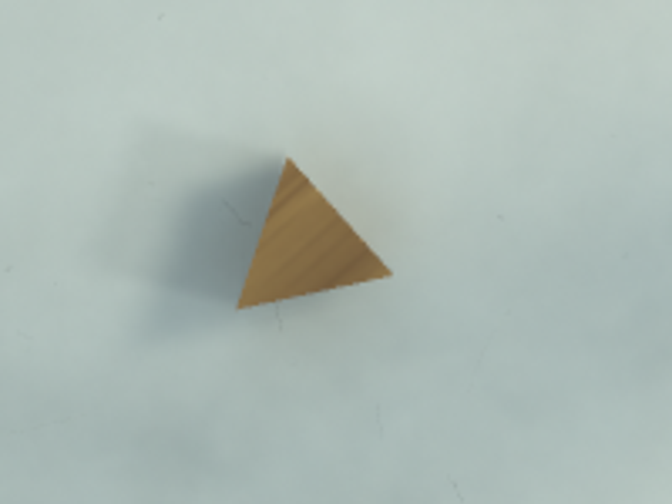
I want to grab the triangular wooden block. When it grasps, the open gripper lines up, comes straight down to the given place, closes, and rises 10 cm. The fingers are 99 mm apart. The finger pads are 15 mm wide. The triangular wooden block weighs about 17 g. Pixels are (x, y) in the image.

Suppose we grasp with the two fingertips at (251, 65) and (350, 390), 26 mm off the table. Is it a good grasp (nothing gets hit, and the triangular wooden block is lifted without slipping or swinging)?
Yes
